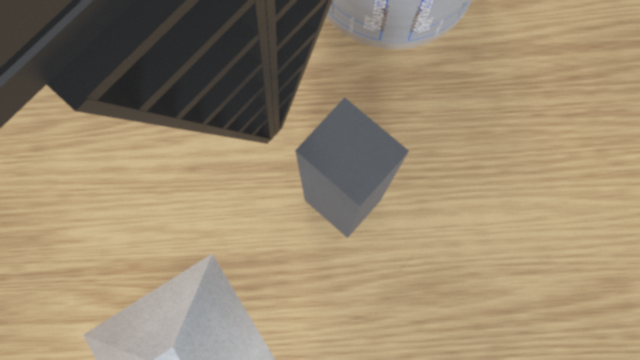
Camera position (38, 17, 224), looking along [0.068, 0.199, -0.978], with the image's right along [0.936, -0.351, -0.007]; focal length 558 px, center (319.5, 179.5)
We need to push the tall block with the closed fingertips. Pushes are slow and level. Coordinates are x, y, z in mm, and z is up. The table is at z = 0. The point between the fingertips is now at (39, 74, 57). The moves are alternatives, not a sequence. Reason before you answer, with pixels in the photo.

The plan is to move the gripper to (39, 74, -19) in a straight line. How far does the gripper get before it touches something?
Path of the gripper's tip: (262, 125) to (280, 177)
Height above the table: 57 mm to -19 mm
After 58 mm, a finger hits the table at (283, 179).
Answer: About 58 mm

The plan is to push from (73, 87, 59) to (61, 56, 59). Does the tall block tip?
Center of mass: (346, 180)
Path: (348, 49) to (349, 151)
The push is 59 mm up, and the edge of the base is 15 mm past the center of mass.
Tipping takes table friction over about 0.3, and most tables have more.
Answer: Yes.
